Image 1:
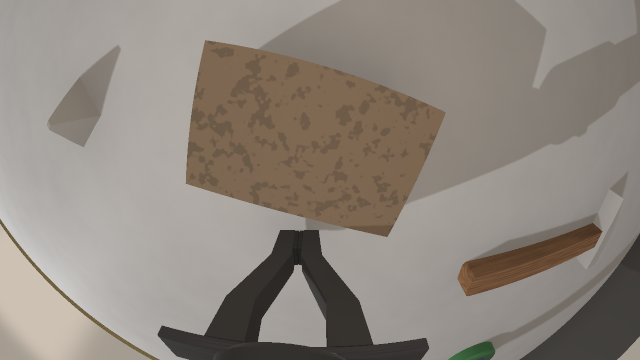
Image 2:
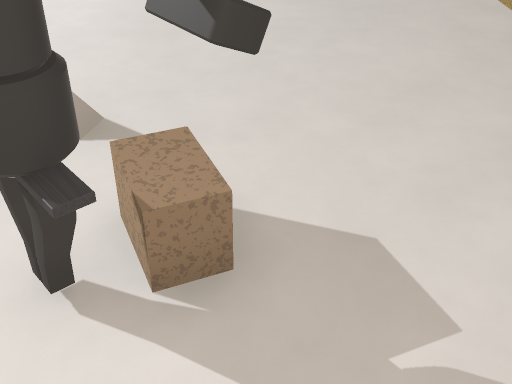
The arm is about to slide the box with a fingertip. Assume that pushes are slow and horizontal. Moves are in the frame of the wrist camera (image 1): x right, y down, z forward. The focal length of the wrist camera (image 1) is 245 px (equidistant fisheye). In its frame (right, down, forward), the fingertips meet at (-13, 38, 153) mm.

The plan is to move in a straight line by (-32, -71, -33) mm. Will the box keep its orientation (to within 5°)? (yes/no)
no

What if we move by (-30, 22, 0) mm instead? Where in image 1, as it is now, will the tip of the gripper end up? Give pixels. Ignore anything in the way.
(256, 269)

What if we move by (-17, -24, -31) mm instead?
(260, 207)
